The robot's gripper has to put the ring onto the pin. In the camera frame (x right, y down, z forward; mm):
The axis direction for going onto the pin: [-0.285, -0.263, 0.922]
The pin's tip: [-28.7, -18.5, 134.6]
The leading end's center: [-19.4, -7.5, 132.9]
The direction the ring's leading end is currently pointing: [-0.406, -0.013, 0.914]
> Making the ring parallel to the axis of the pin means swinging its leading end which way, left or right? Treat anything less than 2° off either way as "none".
Right

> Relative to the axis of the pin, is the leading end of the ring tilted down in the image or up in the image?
Down

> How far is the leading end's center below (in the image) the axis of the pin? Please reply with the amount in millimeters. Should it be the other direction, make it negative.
+10.1

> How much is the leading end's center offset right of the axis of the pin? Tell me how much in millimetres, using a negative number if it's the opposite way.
+7.6
